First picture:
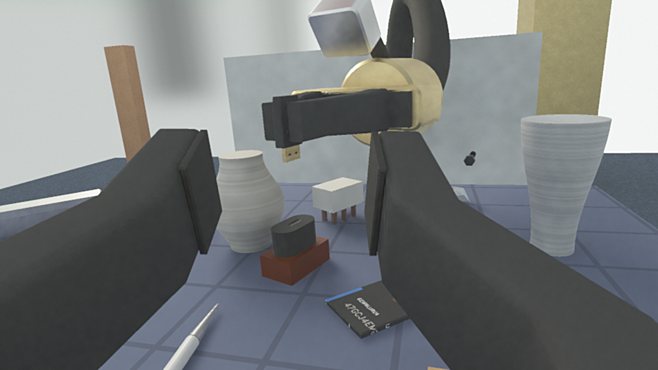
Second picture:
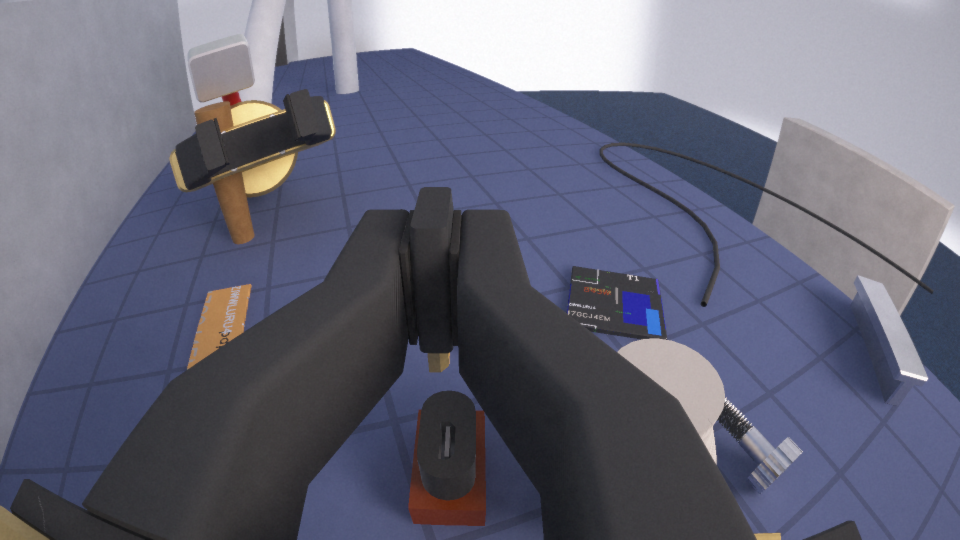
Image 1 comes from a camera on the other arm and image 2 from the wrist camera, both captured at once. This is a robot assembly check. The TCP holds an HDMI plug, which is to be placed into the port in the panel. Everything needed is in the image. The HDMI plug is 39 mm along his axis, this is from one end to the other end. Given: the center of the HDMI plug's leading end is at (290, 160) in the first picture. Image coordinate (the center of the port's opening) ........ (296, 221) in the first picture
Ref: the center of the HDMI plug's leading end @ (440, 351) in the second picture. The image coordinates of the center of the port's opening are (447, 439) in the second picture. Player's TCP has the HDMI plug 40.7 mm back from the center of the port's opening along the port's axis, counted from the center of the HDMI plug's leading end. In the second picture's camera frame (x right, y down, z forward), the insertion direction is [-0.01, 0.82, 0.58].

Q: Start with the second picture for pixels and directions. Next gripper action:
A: It's lined up and straight, so push it straight in.

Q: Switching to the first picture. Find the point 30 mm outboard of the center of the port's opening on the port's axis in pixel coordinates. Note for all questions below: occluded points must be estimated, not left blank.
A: (292, 176)

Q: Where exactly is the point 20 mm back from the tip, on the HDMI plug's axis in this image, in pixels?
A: (288, 127)

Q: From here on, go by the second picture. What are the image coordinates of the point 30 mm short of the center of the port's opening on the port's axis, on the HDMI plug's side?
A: (442, 379)

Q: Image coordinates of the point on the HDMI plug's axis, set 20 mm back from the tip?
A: (436, 286)

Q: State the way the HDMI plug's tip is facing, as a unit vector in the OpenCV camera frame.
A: [-0.01, 0.81, 0.58]

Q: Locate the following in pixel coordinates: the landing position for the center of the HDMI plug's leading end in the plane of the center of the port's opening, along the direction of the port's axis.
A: (447, 440)

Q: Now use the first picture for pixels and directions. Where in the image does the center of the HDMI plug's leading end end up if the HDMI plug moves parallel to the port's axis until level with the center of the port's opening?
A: (296, 221)
